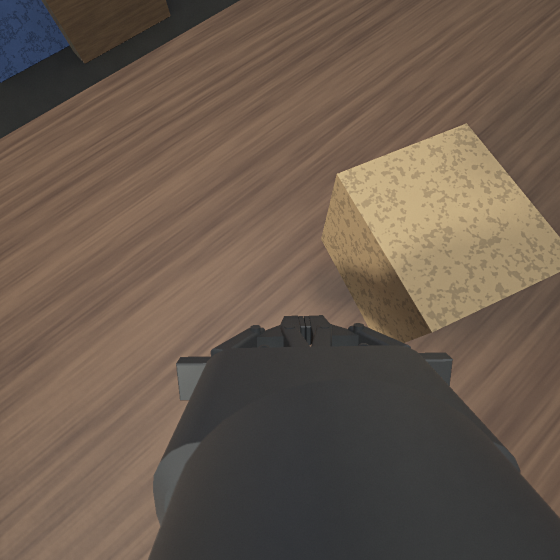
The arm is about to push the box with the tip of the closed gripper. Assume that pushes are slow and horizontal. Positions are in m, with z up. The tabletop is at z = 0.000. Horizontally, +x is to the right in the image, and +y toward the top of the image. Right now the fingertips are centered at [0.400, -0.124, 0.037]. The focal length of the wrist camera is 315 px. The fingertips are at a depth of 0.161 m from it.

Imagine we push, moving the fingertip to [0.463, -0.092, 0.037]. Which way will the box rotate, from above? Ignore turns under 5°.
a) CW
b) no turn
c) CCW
c

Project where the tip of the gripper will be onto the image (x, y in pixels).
[418, 265]

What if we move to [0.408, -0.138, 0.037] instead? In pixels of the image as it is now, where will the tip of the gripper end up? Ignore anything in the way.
[319, 352]

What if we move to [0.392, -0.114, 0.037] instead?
[288, 306]
